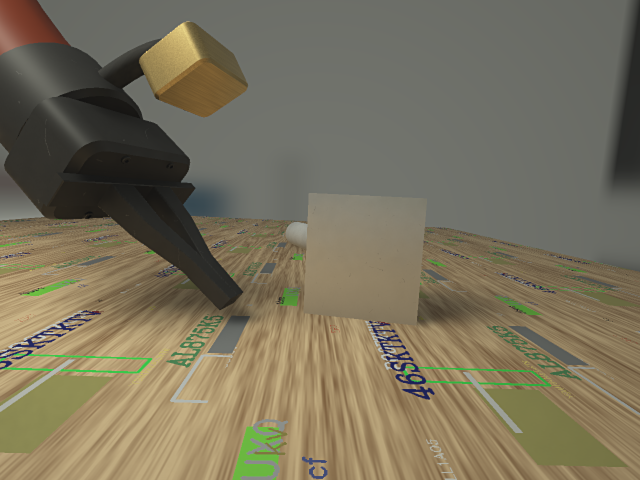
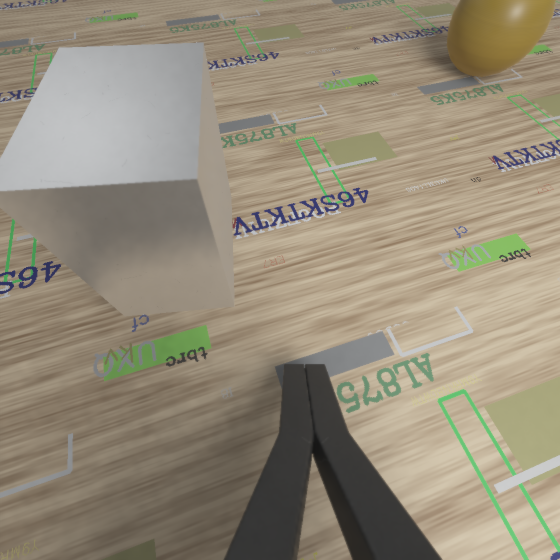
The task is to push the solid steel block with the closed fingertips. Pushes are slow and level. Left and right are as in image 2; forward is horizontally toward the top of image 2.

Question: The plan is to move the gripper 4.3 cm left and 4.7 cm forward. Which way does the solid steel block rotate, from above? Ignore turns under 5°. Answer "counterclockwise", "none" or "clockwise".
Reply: none

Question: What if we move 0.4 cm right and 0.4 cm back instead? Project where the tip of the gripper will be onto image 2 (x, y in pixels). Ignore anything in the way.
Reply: (316, 387)
